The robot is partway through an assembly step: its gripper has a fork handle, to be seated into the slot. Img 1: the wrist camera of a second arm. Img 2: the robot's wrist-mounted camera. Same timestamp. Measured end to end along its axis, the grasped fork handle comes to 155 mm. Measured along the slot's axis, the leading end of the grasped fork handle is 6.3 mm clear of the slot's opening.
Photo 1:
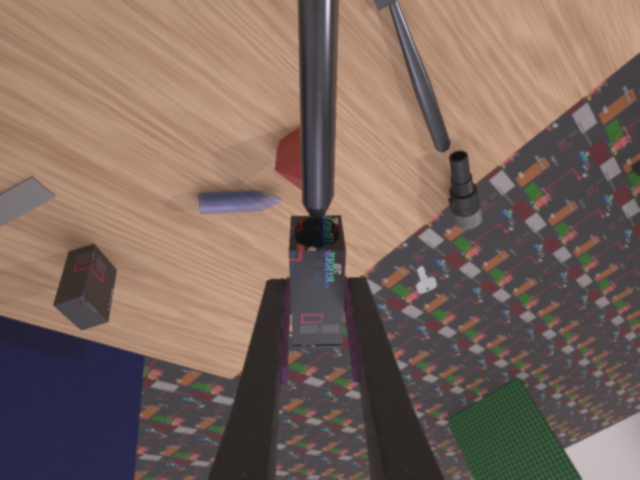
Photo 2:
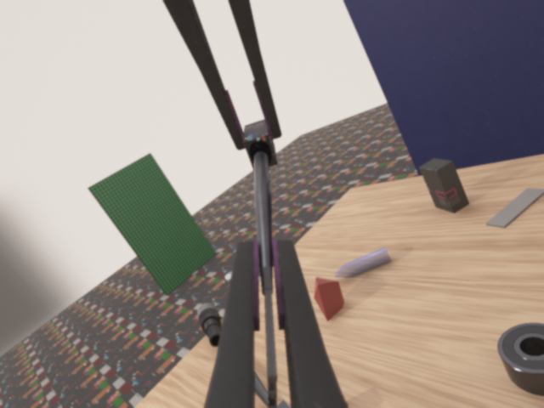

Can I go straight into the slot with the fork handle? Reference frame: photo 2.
No. Roll the fork handle 17° anticlockwise, as seen from its tail end. Then guide it straight in.

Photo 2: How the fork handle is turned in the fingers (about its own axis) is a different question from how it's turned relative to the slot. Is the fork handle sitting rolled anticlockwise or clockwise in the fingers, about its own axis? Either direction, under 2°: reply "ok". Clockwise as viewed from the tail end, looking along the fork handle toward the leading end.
ok
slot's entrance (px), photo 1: (316, 231)
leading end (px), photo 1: (318, 211)
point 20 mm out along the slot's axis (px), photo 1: (316, 168)
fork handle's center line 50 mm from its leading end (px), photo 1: (318, 16)
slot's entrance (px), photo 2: (260, 153)
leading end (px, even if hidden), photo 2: (260, 159)
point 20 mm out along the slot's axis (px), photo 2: (261, 165)
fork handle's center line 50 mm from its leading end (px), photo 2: (262, 196)
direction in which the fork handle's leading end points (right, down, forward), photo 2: [-0.05, -0.47, 0.88]
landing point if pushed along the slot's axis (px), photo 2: (260, 155)
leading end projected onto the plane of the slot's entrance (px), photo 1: (318, 229)

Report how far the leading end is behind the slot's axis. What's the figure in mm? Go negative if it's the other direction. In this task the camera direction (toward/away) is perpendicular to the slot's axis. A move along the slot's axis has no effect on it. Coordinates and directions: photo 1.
1.1
